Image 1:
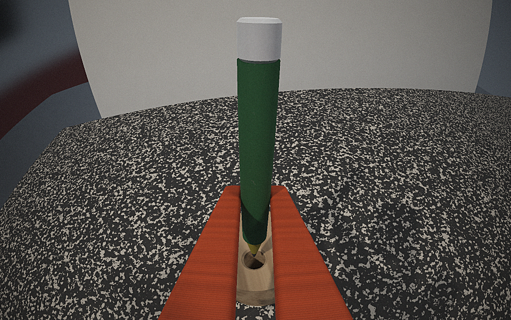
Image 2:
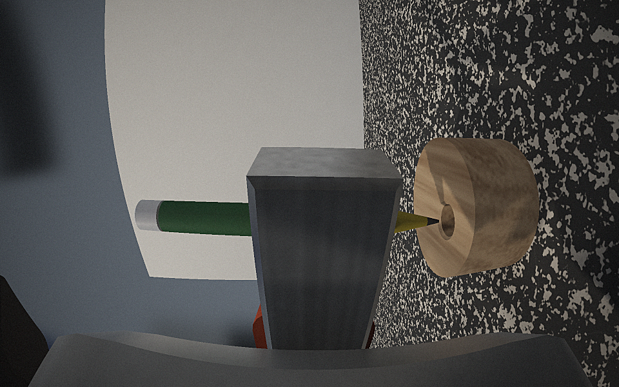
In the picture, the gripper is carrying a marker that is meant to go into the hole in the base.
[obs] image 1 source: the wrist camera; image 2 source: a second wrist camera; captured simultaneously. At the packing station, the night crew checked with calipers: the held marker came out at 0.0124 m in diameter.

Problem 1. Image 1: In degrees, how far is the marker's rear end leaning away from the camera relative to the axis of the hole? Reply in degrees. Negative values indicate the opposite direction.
-1

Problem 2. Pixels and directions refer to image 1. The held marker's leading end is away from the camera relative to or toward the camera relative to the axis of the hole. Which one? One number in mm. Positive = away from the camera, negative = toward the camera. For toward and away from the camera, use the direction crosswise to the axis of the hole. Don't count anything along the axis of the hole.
0.0

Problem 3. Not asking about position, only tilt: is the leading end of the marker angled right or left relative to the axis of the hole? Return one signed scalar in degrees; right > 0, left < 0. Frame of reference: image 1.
-4
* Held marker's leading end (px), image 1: (254, 256)
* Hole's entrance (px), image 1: (254, 258)
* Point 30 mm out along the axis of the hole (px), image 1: (250, 231)
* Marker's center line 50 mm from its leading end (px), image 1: (255, 200)
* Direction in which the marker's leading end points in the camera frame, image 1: [-0.02, 0.78, 0.62]
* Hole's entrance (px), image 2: (445, 220)
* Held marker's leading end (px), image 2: (438, 221)
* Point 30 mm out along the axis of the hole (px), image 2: (375, 226)
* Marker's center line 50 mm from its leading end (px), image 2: (314, 221)
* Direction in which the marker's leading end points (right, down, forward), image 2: [1.00, 0.02, 0.03]
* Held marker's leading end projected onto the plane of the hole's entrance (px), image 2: (445, 220)
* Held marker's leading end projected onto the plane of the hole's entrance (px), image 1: (254, 258)

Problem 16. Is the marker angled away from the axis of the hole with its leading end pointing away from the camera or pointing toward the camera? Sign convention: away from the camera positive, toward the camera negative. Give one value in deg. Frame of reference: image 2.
+3

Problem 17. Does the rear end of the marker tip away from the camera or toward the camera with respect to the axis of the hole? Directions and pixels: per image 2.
Toward
